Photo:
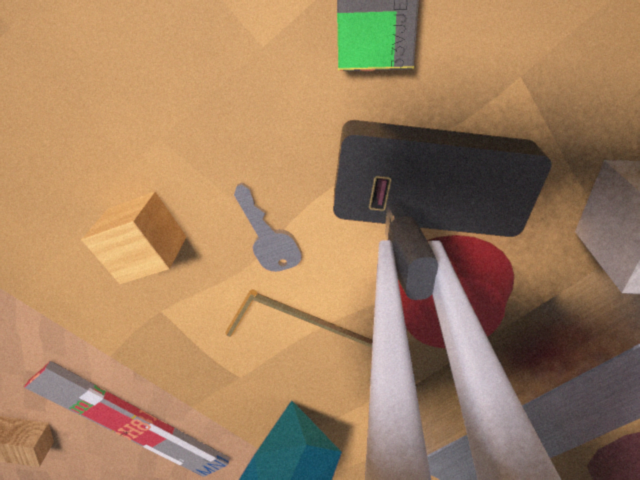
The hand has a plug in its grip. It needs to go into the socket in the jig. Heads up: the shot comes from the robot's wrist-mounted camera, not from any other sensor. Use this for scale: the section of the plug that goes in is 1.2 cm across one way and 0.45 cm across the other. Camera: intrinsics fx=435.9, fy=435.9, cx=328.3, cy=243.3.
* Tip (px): (392, 219)
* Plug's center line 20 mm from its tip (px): (407, 251)
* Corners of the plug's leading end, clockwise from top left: (386, 203), (400, 203), (397, 233), (384, 234)
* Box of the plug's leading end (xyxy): [384, 203, 400, 234]
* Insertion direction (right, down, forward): [0.03, -0.58, 0.81]
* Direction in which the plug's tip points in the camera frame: [-0.12, -0.53, 0.84]
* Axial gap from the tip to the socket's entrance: 9 mm
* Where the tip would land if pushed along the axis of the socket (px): (390, 205)
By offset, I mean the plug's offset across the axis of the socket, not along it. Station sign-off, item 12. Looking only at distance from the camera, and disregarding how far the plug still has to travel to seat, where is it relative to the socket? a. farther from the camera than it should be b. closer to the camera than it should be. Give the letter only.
a
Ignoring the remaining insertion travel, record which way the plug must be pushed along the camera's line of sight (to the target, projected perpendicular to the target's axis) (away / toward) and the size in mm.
Toward, 5 mm
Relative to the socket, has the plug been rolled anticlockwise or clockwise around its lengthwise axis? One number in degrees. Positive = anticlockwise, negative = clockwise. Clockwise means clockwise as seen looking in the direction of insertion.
6.1
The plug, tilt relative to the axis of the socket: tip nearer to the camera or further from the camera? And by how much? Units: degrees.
1.5° further
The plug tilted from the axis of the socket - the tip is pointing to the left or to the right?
Left
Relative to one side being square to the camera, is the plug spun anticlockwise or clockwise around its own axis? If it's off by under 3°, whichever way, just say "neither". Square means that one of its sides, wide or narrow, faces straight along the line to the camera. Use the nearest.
Clockwise
